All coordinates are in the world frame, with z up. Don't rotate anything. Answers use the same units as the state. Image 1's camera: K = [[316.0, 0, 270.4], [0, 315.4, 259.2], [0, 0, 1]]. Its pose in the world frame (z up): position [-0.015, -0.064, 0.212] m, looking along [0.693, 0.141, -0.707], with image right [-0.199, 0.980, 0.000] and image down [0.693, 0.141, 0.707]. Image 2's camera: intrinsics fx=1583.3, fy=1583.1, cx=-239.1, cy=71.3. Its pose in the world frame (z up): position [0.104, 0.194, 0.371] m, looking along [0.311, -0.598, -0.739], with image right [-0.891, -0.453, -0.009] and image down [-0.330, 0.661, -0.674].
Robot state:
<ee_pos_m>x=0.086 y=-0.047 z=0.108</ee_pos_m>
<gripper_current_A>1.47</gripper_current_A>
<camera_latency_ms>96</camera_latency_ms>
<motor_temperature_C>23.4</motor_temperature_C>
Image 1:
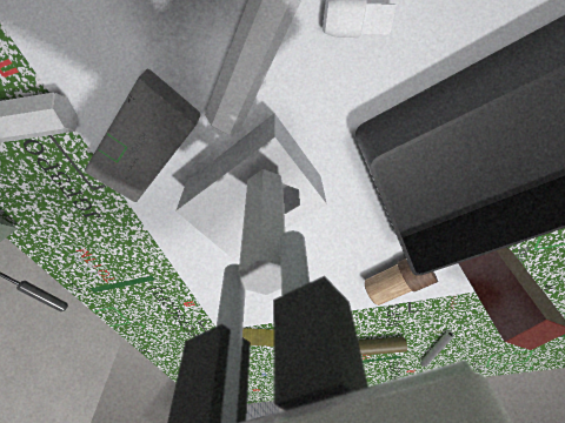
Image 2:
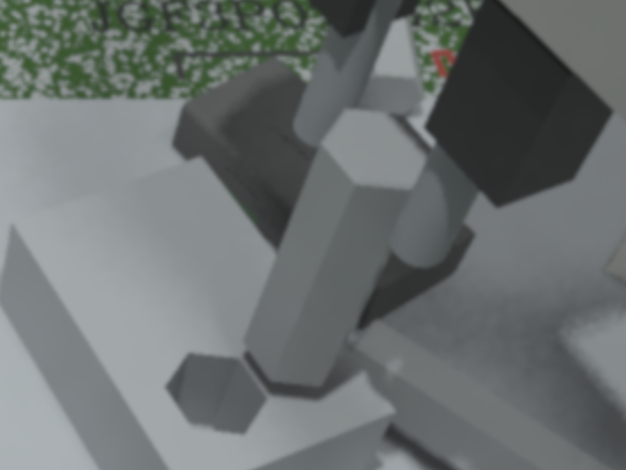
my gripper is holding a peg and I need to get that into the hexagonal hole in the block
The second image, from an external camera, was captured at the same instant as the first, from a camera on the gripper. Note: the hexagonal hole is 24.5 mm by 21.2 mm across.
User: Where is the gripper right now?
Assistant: x=0.086 y=-0.047 z=0.108
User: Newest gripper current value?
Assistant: 1.47 A
